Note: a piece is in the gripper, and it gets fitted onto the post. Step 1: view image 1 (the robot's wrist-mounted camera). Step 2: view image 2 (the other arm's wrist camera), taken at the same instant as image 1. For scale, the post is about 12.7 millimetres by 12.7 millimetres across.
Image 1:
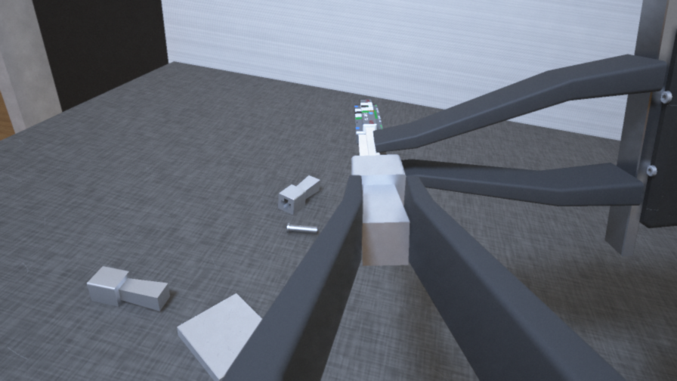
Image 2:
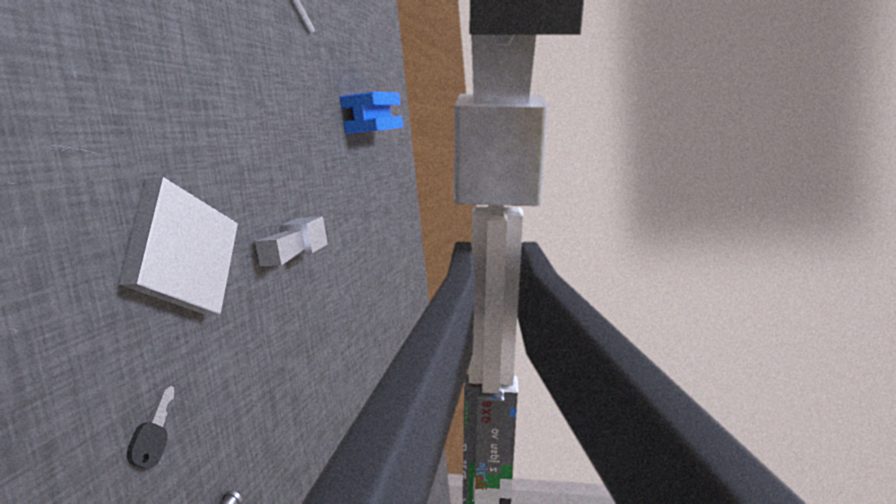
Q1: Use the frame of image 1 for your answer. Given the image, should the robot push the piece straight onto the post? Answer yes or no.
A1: Yes. It's lined up and straight, so slide it straight on.
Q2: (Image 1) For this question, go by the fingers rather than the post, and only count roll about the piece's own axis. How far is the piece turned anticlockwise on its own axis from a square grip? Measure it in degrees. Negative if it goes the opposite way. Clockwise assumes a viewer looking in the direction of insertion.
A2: +3
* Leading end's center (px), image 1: (375, 177)
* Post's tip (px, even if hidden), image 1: (375, 173)
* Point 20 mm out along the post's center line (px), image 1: (378, 191)
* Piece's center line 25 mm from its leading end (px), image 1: (379, 202)
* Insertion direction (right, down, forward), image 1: [0.02, -0.41, 0.91]
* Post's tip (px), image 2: (497, 208)
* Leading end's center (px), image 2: (497, 192)
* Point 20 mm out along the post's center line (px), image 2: (500, 129)
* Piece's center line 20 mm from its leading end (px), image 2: (500, 111)
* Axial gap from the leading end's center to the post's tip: 4.2 mm
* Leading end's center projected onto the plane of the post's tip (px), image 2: (496, 208)
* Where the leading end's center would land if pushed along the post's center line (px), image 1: (375, 173)
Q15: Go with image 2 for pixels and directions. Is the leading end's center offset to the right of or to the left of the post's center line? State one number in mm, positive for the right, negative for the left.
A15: -0.2
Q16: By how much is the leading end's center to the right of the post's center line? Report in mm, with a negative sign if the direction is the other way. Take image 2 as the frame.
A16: -0.2
